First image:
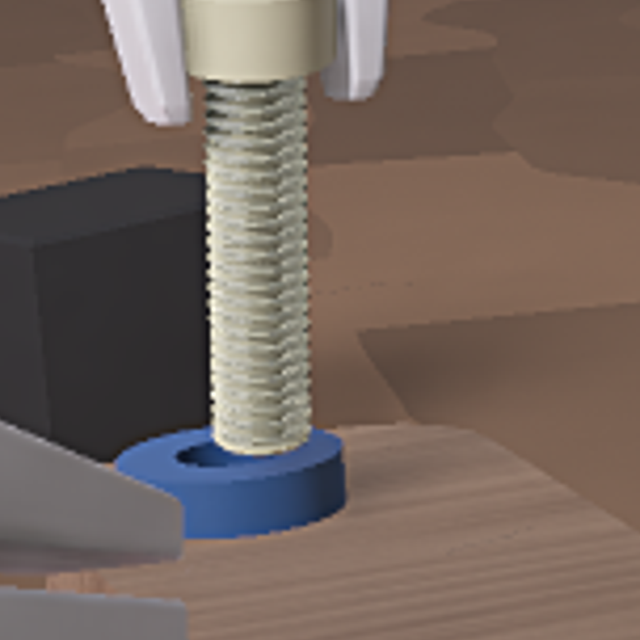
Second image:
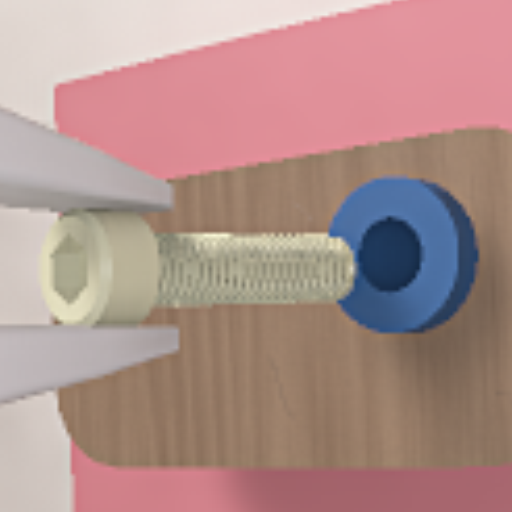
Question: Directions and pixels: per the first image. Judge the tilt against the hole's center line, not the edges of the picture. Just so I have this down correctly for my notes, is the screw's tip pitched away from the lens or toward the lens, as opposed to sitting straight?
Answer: Away
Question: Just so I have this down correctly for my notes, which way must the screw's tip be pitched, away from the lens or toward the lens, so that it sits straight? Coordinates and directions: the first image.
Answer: Toward
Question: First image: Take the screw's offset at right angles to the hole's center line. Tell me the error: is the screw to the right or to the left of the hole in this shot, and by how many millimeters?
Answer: To the right, 3 millimeters
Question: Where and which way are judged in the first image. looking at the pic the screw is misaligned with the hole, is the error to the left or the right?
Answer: to the right
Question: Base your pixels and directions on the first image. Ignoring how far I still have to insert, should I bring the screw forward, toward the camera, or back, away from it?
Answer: I should bring it back.
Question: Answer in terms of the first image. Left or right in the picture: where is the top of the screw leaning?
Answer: Right
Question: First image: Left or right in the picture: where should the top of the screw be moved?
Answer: Left
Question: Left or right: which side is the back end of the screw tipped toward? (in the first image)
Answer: Right
